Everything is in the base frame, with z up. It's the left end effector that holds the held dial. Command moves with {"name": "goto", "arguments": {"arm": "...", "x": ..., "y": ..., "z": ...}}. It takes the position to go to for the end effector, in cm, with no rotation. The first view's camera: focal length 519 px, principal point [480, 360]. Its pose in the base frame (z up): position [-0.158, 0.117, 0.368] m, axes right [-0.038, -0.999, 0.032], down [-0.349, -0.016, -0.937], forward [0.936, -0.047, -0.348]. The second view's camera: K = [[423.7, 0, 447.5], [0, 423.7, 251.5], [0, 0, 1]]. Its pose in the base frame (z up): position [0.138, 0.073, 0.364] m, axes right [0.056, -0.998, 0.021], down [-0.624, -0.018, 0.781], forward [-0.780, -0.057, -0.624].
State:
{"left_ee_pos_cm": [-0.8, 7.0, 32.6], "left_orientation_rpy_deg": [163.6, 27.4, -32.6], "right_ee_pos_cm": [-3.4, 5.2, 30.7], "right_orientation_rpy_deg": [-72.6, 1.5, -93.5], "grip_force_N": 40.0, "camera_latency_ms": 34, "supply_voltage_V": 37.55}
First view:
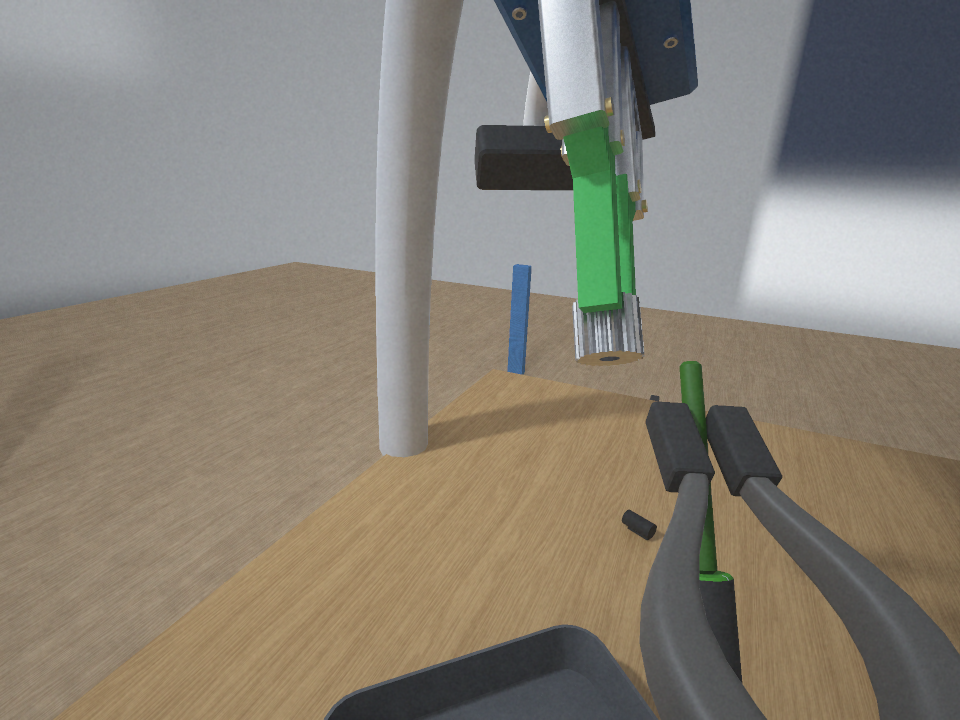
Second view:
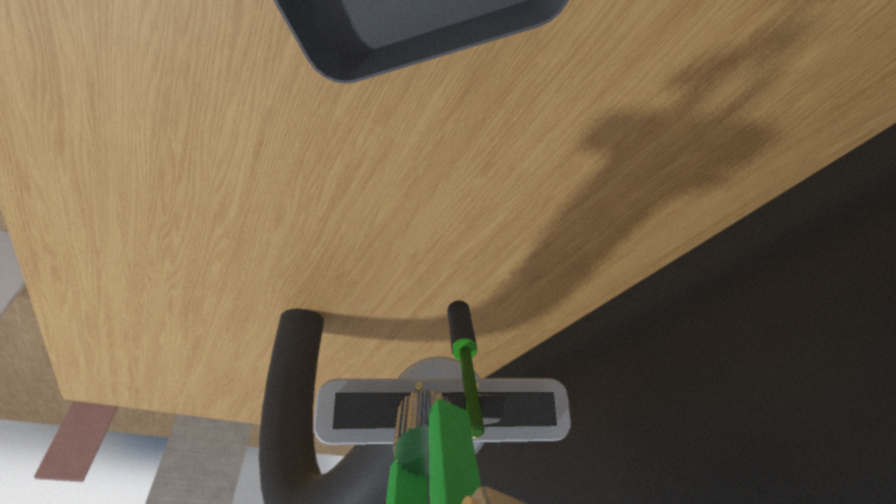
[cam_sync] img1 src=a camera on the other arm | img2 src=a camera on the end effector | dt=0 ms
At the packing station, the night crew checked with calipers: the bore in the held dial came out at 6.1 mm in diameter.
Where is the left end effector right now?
[-0.8, 7.0, 32.6]

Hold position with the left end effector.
{"name": "goto", "arguments": {"arm": "left", "x": -0.8, "y": 7.0, "z": 32.6}}
